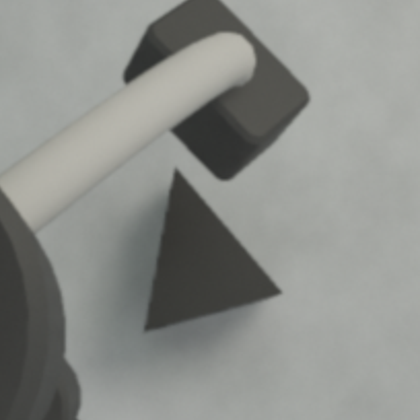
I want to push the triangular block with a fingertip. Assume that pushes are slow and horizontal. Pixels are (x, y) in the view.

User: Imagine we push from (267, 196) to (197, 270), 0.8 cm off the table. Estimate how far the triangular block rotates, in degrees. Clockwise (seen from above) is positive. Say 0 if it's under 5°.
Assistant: 0
